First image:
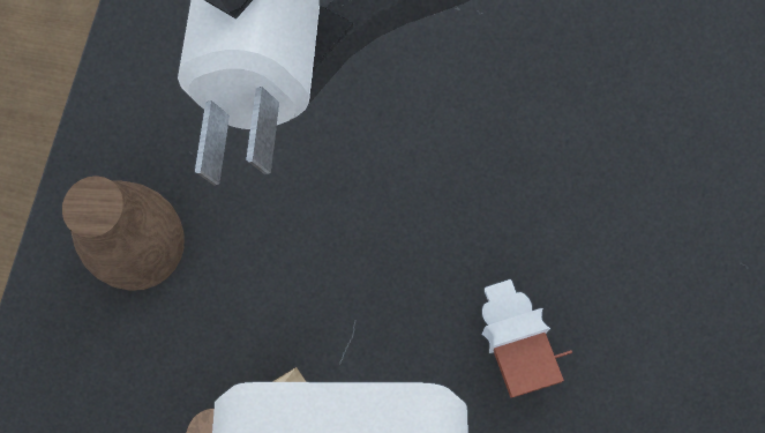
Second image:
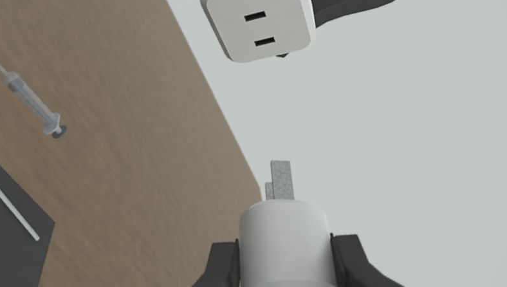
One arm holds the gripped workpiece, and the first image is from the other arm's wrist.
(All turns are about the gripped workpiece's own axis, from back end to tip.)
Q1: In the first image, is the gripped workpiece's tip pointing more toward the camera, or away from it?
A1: toward
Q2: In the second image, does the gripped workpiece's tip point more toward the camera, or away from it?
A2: away
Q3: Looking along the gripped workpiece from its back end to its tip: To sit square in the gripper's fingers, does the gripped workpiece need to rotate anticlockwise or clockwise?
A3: anticlockwise
